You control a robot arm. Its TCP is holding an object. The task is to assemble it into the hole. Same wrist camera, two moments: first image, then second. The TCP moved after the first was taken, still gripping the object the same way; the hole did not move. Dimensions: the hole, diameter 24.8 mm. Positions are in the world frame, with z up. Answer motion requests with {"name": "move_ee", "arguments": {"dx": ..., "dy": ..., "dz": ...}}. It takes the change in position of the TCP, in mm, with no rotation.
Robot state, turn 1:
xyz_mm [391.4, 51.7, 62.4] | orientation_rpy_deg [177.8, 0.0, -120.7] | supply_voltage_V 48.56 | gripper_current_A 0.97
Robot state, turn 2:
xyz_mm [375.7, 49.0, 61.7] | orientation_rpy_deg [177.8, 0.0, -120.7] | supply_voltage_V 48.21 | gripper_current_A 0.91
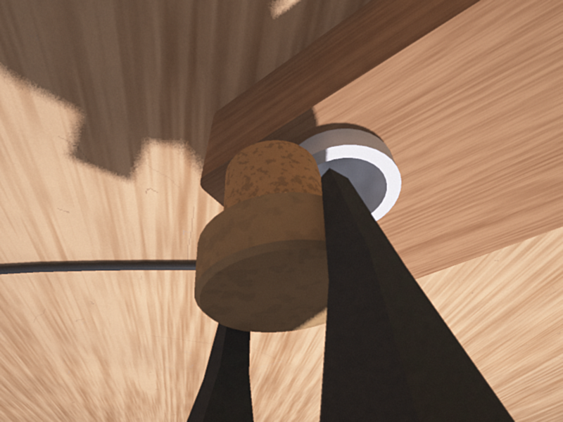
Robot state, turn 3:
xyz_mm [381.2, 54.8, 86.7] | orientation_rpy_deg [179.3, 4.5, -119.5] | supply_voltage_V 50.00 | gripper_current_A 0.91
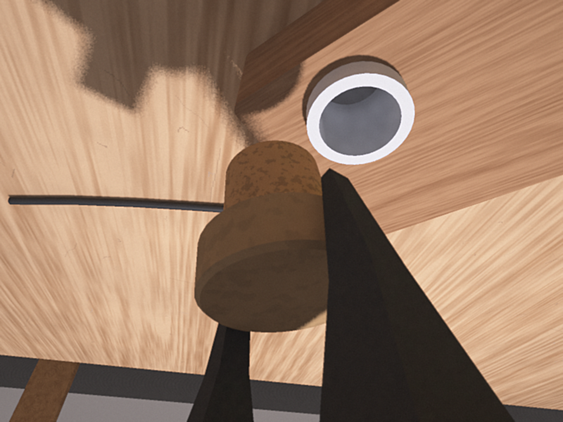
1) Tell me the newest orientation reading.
[179.3, 4.5, -119.5]
